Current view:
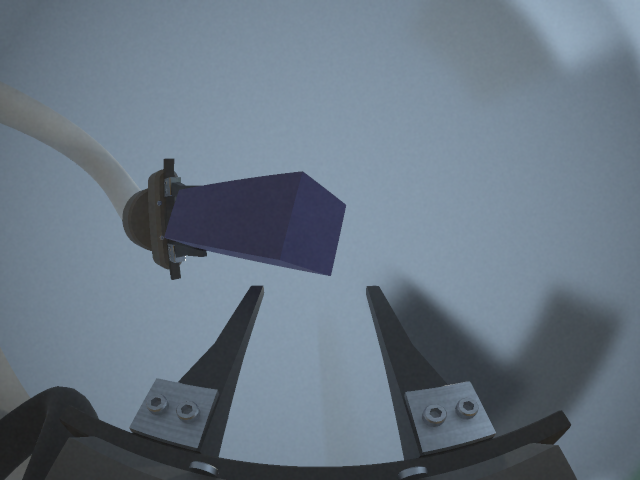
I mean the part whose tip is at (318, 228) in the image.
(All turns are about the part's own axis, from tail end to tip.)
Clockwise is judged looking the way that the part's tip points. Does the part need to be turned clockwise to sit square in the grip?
yes
